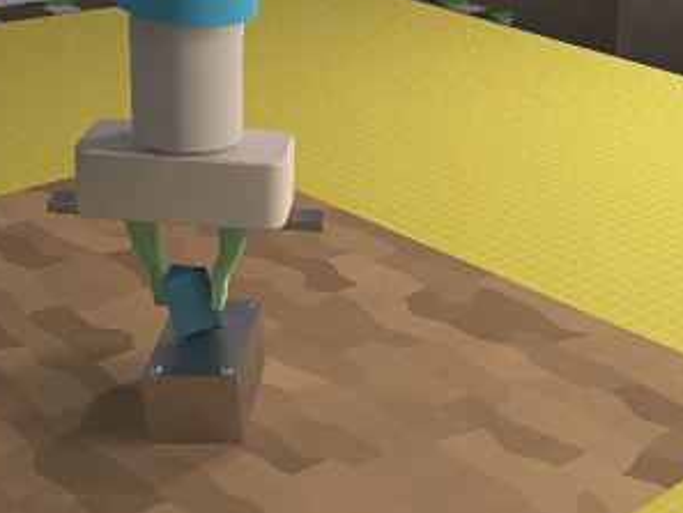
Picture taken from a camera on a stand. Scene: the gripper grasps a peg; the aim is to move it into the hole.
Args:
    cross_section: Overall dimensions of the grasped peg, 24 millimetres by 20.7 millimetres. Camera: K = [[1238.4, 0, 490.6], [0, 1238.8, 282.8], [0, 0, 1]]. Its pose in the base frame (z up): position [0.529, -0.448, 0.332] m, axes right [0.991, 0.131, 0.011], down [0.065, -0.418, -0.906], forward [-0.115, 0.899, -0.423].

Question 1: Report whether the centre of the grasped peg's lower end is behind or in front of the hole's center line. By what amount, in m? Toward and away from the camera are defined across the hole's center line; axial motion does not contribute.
Can't tell exactly from this view: probably between 0.0060 m in front and 0.0050 m behind. A closer look or another angle would help.
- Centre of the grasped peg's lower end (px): (195, 327)
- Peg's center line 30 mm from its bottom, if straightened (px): (190, 274)
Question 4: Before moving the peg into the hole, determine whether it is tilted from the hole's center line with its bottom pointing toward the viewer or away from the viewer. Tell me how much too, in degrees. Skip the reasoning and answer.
Toward, 3°
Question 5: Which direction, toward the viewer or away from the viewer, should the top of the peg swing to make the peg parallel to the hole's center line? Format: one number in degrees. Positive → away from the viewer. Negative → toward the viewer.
-3
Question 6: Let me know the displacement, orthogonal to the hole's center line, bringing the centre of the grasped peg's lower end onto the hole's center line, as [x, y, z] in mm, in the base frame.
[-1.1, 2.6, 0.0]
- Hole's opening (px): (195, 327)
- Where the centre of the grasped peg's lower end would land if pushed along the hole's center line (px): (196, 329)
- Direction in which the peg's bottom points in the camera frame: [0.16, 0.89, 0.42]
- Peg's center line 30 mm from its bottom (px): (180, 275)
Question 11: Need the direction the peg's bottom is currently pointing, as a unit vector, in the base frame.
[0.17, 0.02, -0.98]
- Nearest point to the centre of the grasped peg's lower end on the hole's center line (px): (195, 325)
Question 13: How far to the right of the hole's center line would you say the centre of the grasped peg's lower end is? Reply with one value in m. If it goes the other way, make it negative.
0.0000
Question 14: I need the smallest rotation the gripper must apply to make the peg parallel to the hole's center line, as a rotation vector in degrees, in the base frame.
[-1, 10, 0]
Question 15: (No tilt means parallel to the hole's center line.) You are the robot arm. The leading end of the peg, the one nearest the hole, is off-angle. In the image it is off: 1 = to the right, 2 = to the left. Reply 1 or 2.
1
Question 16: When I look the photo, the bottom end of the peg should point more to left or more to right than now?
left
